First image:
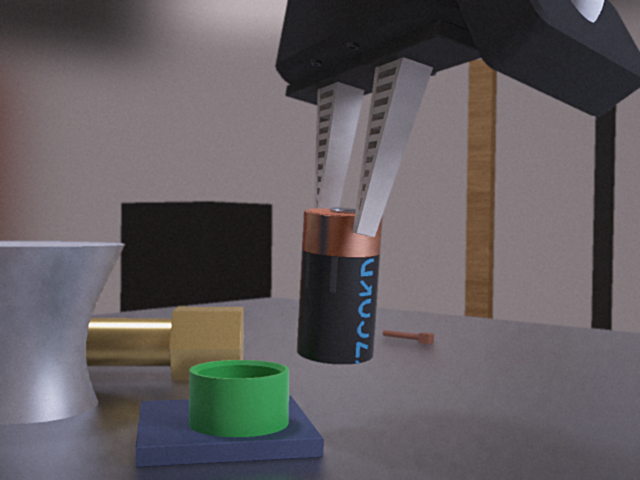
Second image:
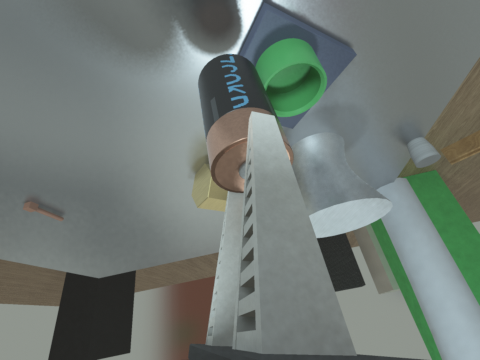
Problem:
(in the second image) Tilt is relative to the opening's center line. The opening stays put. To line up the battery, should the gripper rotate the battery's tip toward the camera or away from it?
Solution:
Rotate the tip 5.6° toward the camera.
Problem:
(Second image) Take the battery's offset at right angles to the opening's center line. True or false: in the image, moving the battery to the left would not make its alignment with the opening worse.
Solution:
False
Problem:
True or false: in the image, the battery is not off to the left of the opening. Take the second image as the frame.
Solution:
False
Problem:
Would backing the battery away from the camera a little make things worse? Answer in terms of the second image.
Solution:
No
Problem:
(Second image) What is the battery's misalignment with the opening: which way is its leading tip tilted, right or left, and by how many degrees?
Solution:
Left, 4.0 degrees
